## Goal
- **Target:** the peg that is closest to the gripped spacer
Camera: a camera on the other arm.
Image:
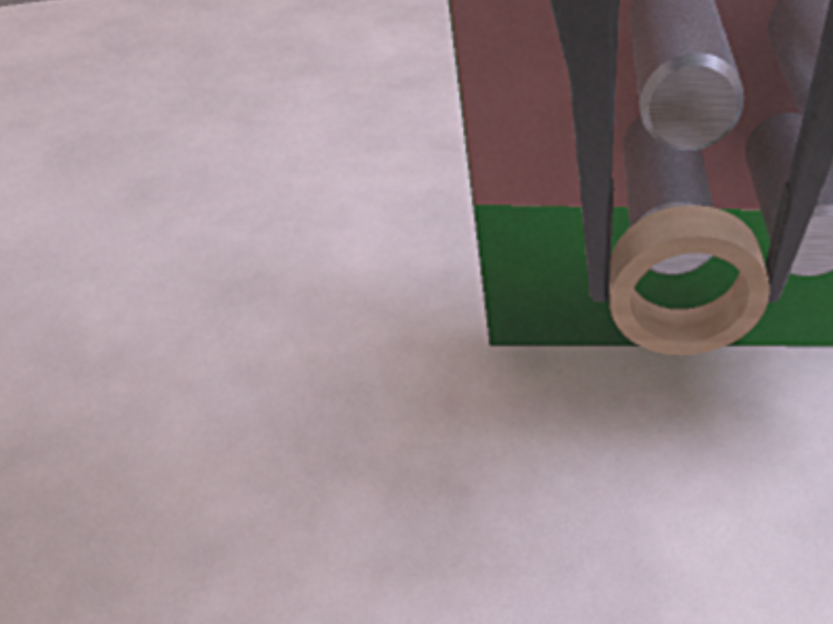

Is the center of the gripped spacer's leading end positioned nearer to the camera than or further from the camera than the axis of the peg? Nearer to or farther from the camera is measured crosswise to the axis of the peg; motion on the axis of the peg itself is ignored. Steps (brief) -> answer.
Leading end at [684, 268], peg at [675, 244]
Gap along the axis ≈ 19.8 mm
Pushed straight on, it lands at [677, 221]
Its miss has a component of 22.9 px nearer to the camera
Scale that way ≈ 2.96 px/mm
Offset = 22.9 / 2.96 = 7.7 mm
Answer: Nearer
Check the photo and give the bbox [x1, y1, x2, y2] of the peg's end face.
[638, 213, 713, 273]
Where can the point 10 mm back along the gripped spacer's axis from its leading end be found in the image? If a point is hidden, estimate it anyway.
[689, 295]
